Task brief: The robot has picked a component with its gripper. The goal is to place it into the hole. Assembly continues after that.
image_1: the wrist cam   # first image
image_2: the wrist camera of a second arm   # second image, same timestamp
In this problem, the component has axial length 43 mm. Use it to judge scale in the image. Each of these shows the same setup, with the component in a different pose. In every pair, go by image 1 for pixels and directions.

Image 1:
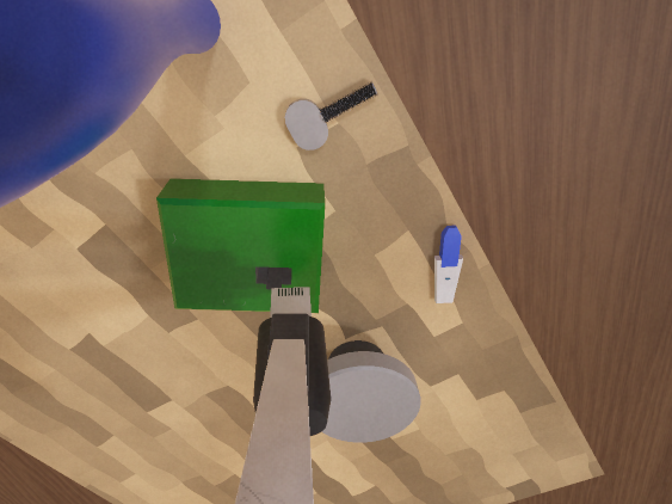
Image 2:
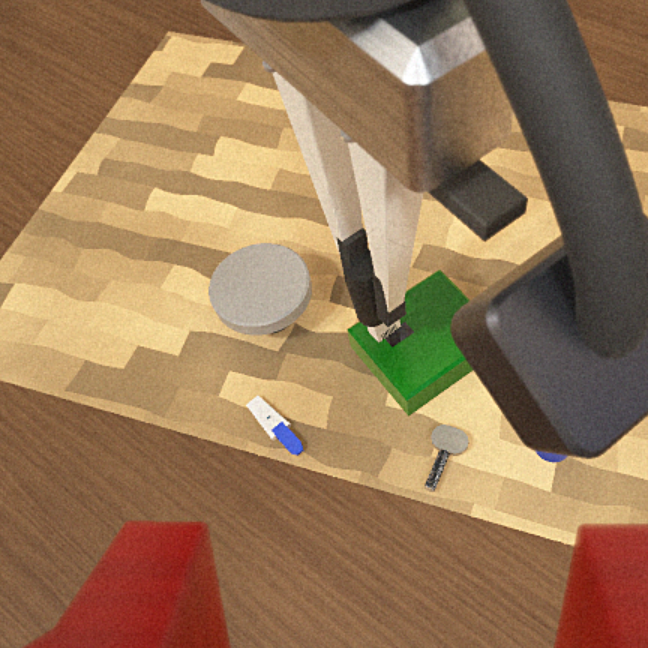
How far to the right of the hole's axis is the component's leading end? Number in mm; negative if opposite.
6.0
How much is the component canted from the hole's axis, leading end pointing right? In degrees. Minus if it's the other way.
-3
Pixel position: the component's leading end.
[290, 295]

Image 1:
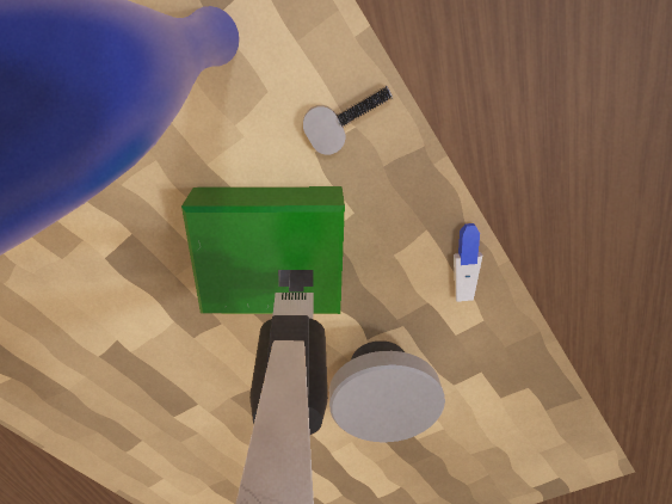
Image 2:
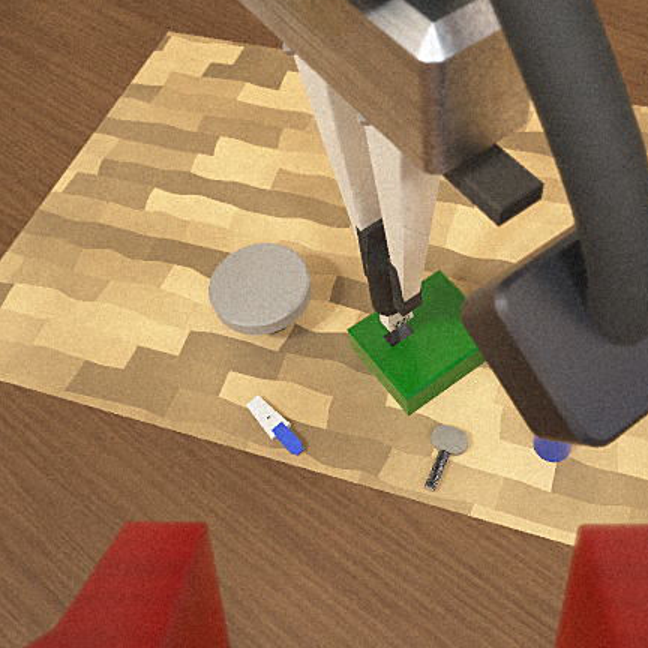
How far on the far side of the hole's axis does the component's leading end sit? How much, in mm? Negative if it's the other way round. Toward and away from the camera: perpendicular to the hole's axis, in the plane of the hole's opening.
0.0
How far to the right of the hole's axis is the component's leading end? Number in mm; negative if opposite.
0.0
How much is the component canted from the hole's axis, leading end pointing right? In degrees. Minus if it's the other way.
0
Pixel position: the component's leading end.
[294, 300]
